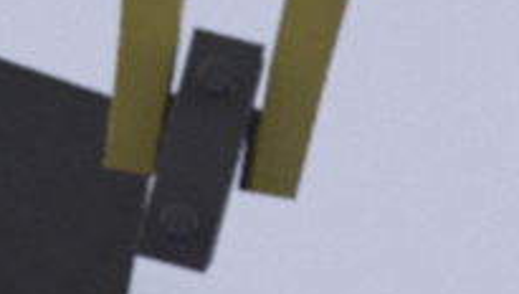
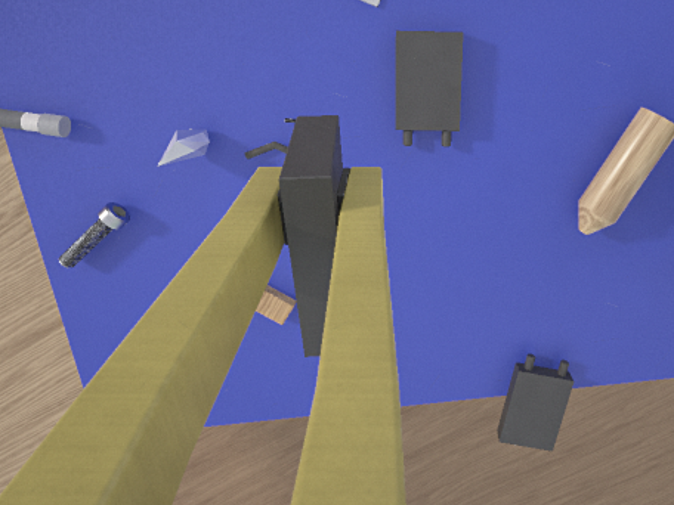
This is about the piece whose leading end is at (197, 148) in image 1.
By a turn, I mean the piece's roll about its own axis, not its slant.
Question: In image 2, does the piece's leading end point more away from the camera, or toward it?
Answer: away
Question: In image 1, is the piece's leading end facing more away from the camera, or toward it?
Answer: toward
